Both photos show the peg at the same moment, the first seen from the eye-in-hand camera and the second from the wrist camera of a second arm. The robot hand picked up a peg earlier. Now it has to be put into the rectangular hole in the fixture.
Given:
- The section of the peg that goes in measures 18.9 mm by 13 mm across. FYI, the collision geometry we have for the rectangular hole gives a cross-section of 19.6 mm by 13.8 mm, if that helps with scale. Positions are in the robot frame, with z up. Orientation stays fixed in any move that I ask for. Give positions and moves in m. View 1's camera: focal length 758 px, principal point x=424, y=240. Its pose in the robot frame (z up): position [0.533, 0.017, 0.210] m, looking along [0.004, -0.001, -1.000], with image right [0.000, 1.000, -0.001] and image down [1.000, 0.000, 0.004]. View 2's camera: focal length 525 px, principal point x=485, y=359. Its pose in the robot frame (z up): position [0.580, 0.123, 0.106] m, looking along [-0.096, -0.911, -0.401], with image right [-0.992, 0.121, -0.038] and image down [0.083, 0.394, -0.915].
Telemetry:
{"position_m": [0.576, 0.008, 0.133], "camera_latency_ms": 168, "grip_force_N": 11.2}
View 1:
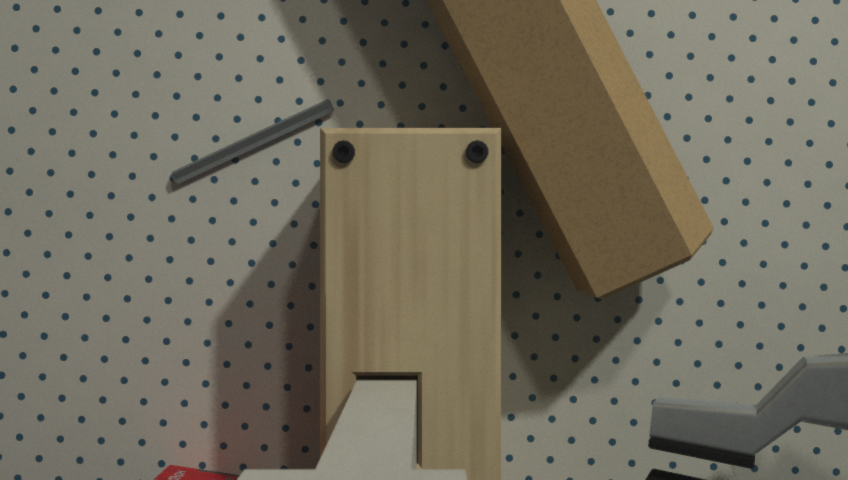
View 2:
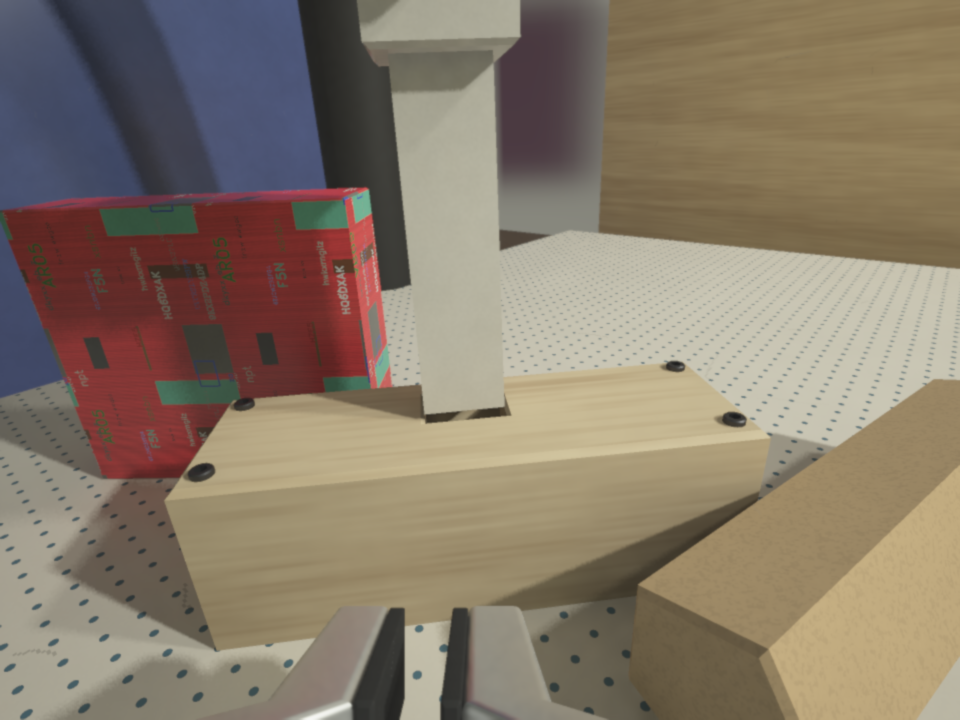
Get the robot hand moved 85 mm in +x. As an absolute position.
[0.661, 0.008, 0.133]

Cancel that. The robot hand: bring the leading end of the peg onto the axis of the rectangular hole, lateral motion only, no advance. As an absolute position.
[0.576, 0.008, 0.133]
